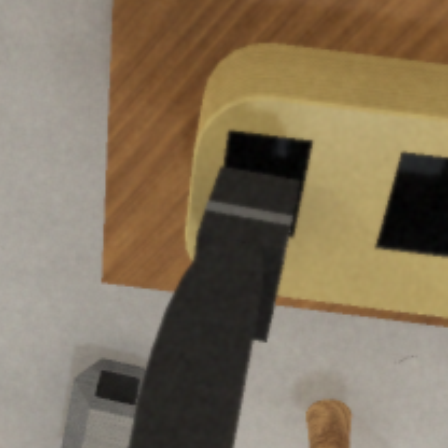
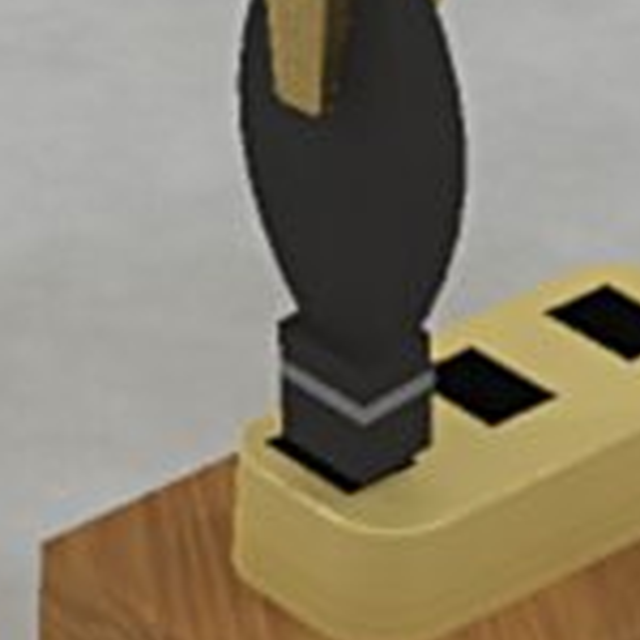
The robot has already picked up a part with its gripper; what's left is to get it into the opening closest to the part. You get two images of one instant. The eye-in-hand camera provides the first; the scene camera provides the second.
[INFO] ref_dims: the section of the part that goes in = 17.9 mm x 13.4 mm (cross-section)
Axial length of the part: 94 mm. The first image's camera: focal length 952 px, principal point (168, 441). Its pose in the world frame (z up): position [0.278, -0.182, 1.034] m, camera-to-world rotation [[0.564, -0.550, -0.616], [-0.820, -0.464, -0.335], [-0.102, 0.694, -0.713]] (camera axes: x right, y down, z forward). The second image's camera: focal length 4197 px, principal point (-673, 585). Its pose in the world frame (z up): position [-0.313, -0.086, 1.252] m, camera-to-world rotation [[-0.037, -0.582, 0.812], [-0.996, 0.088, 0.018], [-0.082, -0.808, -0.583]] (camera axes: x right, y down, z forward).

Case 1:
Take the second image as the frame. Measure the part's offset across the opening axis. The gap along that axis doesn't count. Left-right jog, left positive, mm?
2.2 mm

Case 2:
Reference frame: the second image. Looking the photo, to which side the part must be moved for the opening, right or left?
Left

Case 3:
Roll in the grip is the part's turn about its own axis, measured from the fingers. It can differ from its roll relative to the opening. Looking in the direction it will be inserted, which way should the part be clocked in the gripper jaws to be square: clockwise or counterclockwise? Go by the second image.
Counterclockwise

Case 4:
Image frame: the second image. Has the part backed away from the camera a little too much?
No

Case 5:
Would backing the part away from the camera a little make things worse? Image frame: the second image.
No

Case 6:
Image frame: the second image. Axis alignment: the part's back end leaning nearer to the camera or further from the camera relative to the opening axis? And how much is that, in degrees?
5° nearer

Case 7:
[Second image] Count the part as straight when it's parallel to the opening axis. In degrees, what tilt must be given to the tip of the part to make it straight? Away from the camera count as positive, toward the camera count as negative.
-5°

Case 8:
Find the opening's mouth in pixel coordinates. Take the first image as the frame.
(262, 186)

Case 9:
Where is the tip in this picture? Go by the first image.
(253, 218)

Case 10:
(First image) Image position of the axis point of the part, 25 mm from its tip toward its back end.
(229, 301)

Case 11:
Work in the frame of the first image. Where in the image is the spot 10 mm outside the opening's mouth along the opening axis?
(260, 216)

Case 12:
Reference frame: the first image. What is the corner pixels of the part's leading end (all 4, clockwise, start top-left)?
(222, 166), (298, 180), (281, 266), (211, 253)

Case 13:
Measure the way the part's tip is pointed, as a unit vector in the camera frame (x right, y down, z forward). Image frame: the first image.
[0.21, -0.68, 0.70]

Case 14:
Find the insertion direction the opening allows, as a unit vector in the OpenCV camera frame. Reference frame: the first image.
[0.10, -0.69, 0.71]

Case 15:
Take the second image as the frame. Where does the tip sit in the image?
(356, 442)

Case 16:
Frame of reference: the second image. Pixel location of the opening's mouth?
(340, 452)

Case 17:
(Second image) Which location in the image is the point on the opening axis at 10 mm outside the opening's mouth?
(344, 397)

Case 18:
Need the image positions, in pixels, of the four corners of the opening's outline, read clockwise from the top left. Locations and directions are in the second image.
(265, 442), (332, 410), (416, 463), (348, 495)

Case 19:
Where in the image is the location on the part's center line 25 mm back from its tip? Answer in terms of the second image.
(353, 309)

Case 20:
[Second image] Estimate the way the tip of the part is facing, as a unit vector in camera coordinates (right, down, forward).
[0.17, 0.76, 0.63]

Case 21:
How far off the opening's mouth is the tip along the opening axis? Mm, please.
4.3 mm

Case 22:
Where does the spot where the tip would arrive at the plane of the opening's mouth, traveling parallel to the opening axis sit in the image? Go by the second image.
(354, 465)

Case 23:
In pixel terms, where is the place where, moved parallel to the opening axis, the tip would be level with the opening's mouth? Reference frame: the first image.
(254, 205)
